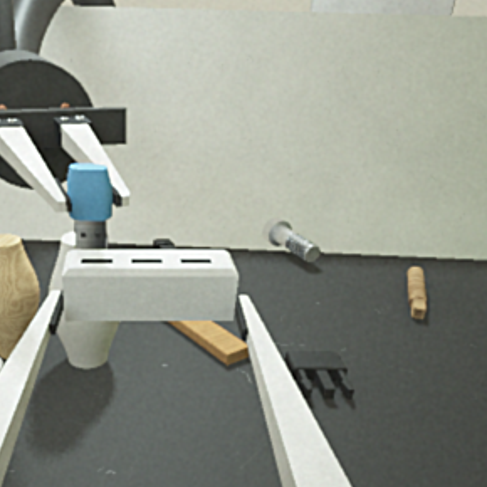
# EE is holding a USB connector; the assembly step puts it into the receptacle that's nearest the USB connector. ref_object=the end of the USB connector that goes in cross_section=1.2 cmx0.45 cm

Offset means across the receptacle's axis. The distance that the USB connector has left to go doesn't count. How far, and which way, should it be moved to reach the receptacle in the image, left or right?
1.8 mm right

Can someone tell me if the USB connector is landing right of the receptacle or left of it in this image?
It's landing left of it.

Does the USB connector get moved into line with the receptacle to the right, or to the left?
right

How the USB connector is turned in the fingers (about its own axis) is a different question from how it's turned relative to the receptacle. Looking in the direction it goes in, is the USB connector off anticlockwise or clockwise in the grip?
clockwise

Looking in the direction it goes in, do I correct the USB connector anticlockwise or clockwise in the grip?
anticlockwise

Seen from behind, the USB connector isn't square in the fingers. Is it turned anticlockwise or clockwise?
clockwise
